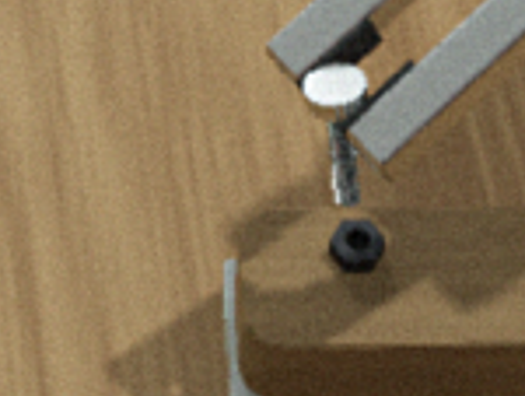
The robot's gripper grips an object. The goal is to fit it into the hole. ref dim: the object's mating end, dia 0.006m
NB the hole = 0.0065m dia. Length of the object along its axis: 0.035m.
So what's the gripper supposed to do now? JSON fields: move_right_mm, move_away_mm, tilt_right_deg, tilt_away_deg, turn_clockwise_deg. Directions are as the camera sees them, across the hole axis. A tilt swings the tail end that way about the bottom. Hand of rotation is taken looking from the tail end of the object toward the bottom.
{"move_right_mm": 3.2, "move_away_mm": 6.7, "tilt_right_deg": 10, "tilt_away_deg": -12, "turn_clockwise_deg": 0}
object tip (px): [349, 199]
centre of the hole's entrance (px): [357, 239]
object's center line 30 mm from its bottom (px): [337, 101]
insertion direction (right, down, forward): [-0.01, 0.71, 0.70]
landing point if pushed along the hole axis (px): [341, 260]
